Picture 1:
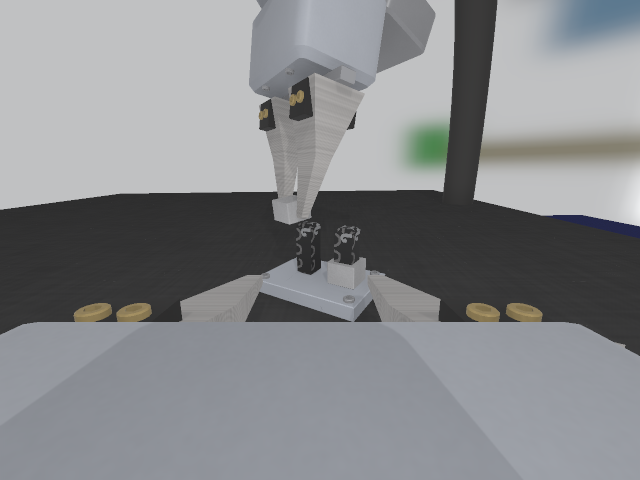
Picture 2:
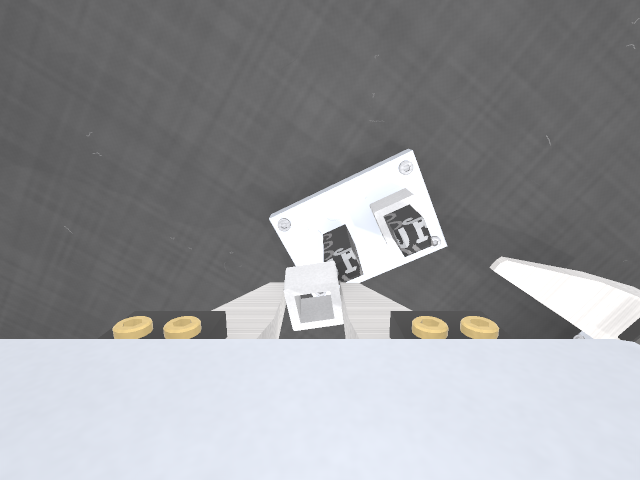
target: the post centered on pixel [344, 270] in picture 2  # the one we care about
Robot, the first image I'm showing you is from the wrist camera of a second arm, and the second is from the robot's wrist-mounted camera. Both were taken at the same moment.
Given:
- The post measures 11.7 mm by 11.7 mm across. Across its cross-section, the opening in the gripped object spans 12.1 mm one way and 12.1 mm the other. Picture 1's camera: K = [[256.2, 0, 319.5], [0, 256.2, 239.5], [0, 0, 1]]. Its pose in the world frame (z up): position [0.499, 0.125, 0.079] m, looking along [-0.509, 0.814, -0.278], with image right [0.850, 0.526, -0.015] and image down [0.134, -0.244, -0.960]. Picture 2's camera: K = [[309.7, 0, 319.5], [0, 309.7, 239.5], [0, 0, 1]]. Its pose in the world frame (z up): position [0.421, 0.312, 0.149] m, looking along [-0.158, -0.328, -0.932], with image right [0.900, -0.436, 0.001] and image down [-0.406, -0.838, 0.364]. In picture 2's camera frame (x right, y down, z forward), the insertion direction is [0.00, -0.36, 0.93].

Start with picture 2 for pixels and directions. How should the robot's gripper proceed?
Swing the gripped object's rear end 6° closer to the camera, pivoting on its leading end. Turn it 17° counterclockwise, as seen from its rear end. Move the gripped object 11.8 mm right and 4.3 mm closer to the camera. Then push it straight on.

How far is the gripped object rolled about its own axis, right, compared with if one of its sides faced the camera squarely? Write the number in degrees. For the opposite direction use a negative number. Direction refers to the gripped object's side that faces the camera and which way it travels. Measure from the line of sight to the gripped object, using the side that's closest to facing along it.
-7

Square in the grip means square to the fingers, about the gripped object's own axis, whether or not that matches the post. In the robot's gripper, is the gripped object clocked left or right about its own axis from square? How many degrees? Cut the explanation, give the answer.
8° left
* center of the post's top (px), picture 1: (307,222)
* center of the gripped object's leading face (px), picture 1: (292,218)
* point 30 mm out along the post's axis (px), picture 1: (306,175)
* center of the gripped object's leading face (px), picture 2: (313,284)
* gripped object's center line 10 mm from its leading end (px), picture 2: (314,300)
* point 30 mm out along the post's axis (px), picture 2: (351,317)
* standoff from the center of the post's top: 1.3 mm
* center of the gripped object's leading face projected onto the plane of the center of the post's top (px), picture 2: (314,282)
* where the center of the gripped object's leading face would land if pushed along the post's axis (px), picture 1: (293,220)
